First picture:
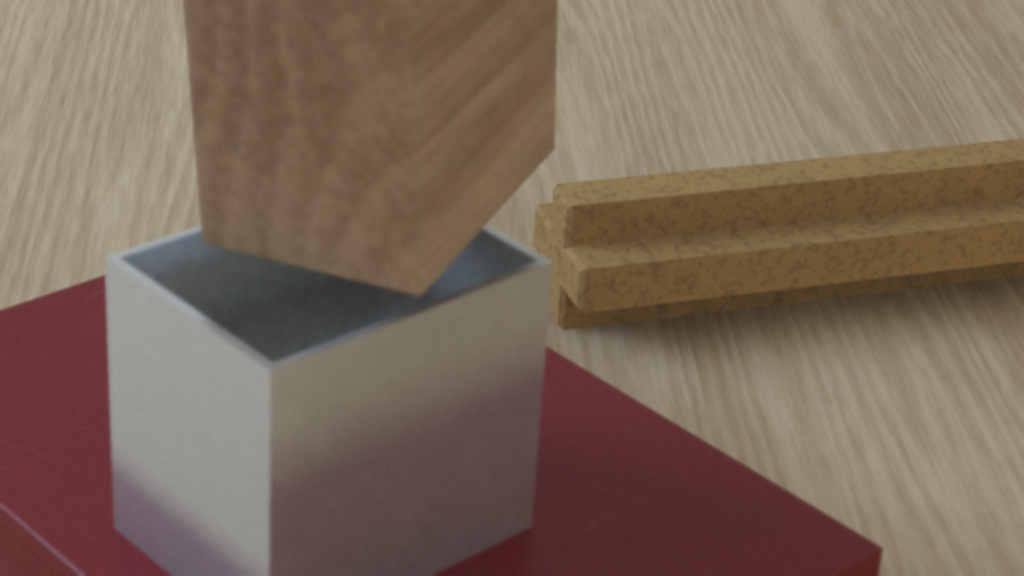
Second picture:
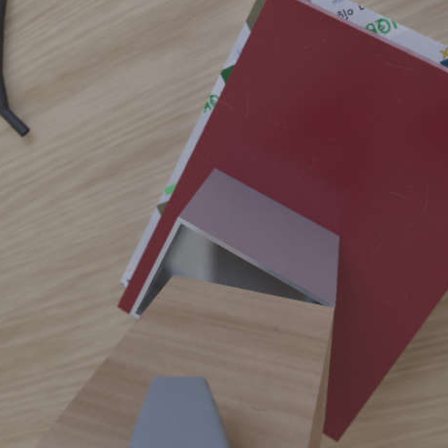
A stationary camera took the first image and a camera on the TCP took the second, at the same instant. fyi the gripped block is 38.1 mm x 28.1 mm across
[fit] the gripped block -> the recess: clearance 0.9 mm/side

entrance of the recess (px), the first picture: (331, 258)
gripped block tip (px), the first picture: (385, 196)
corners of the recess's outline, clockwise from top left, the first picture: (119, 257), (380, 171), (538, 260), (273, 362)
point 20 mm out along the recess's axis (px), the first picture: (334, 106)
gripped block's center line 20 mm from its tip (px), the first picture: (381, 45)
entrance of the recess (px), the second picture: (226, 310)
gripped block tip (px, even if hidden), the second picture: (247, 343)
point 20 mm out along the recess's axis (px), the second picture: (206, 360)
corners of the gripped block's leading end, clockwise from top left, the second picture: (175, 276), (332, 308), (323, 415), (173, 374)
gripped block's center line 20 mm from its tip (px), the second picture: (224, 397)
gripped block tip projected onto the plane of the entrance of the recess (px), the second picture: (251, 328)
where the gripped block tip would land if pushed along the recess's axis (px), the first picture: (383, 243)
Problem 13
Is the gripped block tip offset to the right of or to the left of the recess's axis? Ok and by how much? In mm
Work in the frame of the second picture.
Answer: right, 7.4 mm
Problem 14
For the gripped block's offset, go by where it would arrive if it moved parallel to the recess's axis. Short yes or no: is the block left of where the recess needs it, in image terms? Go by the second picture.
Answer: No
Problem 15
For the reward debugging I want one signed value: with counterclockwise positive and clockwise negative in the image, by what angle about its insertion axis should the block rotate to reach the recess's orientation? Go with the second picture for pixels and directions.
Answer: -24°
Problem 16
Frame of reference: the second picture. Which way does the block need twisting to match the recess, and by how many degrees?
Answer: Clockwise, 24°
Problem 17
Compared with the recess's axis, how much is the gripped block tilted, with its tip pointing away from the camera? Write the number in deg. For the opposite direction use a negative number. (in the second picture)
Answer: 1
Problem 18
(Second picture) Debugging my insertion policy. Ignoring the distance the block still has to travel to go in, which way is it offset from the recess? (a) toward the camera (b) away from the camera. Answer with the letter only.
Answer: b
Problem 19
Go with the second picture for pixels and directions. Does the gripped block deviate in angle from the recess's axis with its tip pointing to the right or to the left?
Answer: right
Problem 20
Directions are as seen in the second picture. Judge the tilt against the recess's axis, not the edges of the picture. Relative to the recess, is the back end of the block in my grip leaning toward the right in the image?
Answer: No
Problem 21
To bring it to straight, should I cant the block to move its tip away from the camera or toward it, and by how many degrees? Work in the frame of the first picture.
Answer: Tip toward the camera, 2°
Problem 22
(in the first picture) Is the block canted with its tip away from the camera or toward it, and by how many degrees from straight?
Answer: Tip away from the camera, 2°
